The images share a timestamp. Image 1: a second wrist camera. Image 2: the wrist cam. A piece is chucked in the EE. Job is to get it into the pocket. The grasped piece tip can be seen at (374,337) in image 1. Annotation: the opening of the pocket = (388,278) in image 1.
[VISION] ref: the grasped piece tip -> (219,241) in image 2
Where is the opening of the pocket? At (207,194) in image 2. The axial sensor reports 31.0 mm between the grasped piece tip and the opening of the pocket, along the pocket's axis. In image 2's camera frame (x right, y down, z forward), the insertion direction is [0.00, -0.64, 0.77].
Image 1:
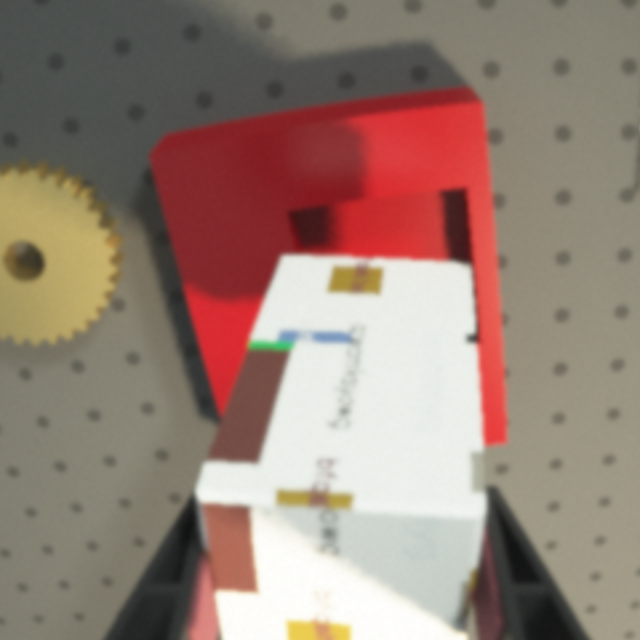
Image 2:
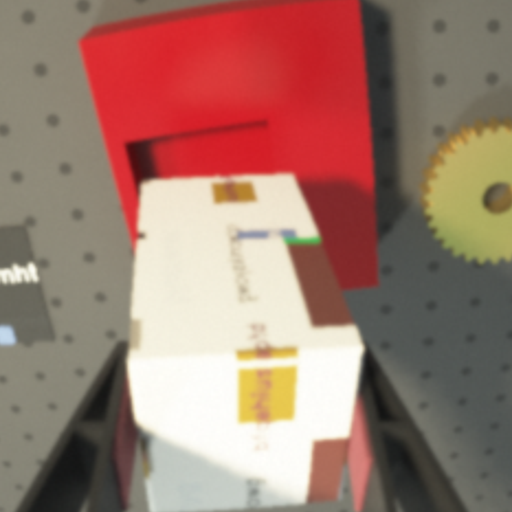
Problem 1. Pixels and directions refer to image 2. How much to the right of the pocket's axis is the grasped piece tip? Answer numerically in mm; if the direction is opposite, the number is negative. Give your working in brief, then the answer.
Tip at (219,241), pocket at (207,194)
Gap along the axis ≈ 31.0 mm
Pushed straight in, it lands at (221,192)
Its miss has a component of 14.1 px right
Scale that way ≈ 3.18 px/mm
Offset = 14.1 / 3.18 = 4.4 mm
Answer: 4.4
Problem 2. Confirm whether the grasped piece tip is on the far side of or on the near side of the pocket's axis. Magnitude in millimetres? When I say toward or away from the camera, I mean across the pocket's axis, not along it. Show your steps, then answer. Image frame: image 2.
Image 2: tip at (219,241), pocket at (207,194)
Image 1: tip at (374,337), pocket at (388,278)
Let g be the gap along the axis, d the offset away from image 2's camera, and s the offset to the right in image 2
s ≈ 4.4 mm
In image 2 it looks 12.7 mm out along the axis: 0.44 g + 0.9 d - 0.02 s = 12.7
In image 1 it looks 12.7 mm out along the axis: 0.41 g - 0.89 d - 0.19 s = 12.7
Solving: g = 31.0 mm, d = -0.9 mm
Answer: near side, 0.9 mm
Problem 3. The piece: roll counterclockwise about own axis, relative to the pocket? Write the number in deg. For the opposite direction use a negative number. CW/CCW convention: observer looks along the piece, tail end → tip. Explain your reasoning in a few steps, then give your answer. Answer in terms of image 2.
Across its tip, its midline runs from (151,245) to (286,238)
Matched to the pocket, that would run from (152,254) to (285,229)
So it's rolled about 9° clockwise
Answer: -9
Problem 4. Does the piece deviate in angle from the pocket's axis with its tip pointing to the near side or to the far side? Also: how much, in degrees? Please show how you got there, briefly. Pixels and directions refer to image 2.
Tip at (219,241)
50 mm back along its center line: (234,350)
If it were straight, that would be at (212,358)
The difference has a component of 8.1 px to the near side
At about 3.59 px/mm, that's 8.1 / 3.59 = 2.3 mm
Its tail end leans asin(2.3 / 50) = 3° that way, so its tip points to the far side
Answer: far side, 3°
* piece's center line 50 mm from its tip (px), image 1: (355,481)
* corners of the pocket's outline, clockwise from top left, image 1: (287,211), (467,186), (481,343), (317,363)
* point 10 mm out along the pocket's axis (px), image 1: (390,295)
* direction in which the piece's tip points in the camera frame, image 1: [0.09, -0.67, 0.74]
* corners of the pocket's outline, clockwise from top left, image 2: (123,142), (267,119), (285,245), (154,262)
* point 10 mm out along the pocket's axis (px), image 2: (206,209)
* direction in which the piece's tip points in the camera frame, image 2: [-0.09, -0.61, 0.79]
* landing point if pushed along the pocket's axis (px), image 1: (371,280)
